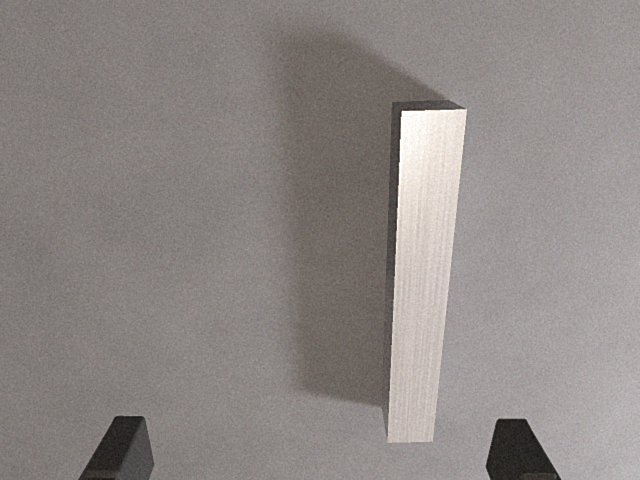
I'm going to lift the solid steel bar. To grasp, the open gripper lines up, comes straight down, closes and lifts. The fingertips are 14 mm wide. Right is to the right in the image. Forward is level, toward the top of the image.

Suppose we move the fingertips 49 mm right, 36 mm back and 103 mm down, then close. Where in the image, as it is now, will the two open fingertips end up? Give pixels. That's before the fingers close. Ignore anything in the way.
[335, 318] and [506, 320]

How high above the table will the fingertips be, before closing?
20 mm

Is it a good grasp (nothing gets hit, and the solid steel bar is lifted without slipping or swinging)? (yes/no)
yes
